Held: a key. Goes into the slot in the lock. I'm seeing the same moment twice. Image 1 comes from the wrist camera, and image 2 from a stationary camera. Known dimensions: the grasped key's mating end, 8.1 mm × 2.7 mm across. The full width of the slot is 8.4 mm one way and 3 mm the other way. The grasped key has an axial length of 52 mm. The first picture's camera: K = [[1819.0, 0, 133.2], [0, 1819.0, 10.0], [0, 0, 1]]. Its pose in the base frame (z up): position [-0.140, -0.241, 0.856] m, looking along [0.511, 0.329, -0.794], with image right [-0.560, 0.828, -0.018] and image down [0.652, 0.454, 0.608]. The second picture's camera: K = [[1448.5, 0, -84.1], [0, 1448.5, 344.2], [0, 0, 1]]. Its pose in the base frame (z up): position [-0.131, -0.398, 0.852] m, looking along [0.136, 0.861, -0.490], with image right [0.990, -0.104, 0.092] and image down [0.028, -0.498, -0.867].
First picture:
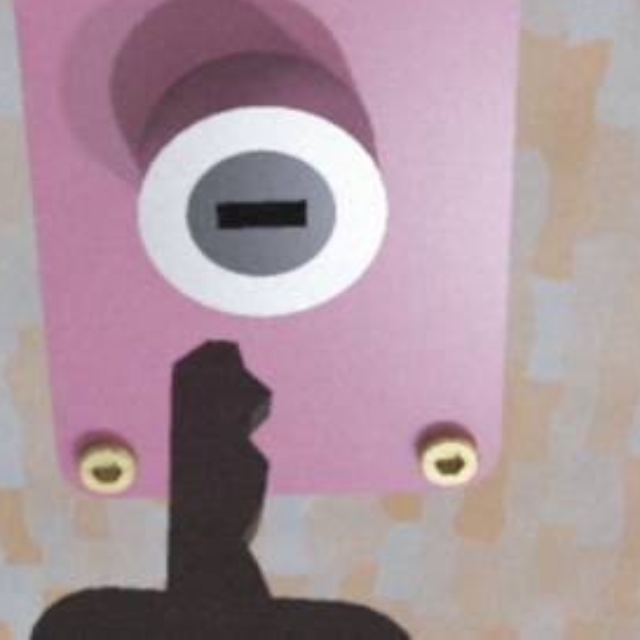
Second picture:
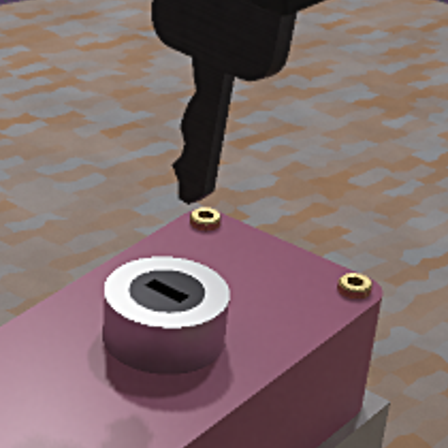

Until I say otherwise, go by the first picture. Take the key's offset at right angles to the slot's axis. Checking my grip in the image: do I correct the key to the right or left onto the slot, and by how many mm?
Right, 4 mm
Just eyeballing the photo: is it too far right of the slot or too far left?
It's too far left.
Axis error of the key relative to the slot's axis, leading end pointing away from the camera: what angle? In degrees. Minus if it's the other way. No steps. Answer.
-7
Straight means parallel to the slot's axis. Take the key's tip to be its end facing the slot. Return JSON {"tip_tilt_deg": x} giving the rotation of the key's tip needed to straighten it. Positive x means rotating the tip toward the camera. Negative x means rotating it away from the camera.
{"tip_tilt_deg": -7}
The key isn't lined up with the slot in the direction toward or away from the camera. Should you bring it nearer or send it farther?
Farther
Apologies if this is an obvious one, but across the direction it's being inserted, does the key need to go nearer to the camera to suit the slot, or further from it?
further
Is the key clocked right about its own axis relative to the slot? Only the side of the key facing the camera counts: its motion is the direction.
yes
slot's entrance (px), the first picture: (261, 214)
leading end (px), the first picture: (221, 352)
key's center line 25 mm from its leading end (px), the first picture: (223, 604)
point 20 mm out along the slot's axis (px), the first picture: (269, 348)
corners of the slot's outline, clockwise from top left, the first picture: (215, 202), (306, 199), (307, 226), (216, 229)
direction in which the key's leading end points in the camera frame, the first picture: [0.03, -0.55, 0.83]
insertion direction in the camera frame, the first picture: [0.03, -0.45, 0.89]
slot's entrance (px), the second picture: (166, 291)
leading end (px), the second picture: (189, 200)
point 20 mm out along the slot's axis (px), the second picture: (173, 197)
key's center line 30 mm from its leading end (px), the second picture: (216, 35)
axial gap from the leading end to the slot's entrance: 22 mm
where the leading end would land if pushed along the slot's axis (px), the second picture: (180, 301)
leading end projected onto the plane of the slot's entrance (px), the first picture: (217, 207)
